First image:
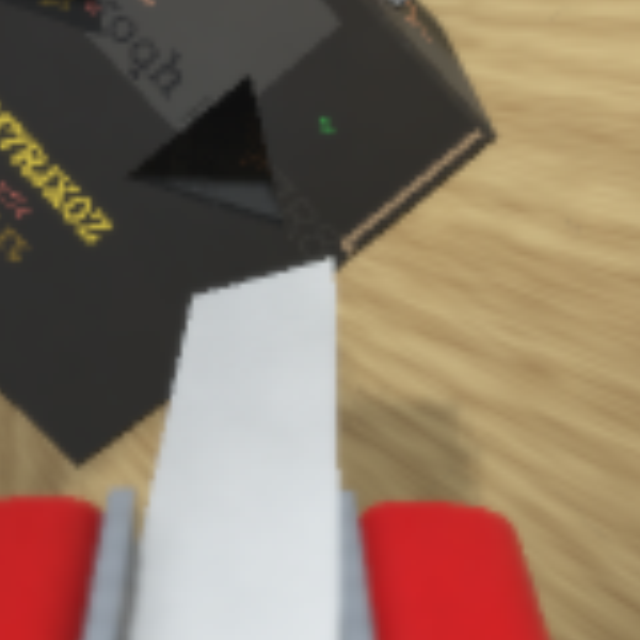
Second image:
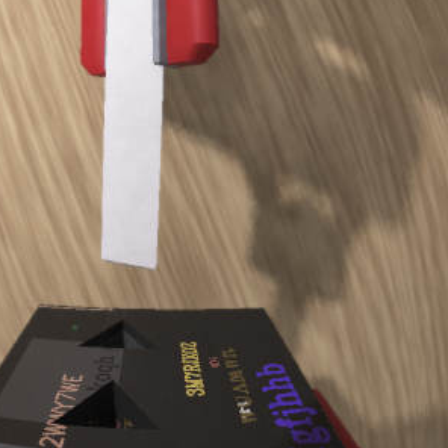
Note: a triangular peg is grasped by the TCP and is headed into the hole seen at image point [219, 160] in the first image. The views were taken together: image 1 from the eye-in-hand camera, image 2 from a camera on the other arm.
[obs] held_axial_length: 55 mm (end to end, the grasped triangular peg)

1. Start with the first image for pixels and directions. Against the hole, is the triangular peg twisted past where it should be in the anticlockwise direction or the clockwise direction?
clockwise

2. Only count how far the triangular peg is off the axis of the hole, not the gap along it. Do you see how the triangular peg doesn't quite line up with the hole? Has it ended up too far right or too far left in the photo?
It's ended up too far right.

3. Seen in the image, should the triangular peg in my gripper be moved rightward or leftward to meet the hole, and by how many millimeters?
Leftward, 4.0 mm

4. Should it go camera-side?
Yes.

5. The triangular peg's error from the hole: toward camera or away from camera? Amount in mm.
Away from camera, 6.9 mm.

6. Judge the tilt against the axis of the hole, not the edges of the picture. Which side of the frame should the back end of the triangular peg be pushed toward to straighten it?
Right

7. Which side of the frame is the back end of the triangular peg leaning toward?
Left
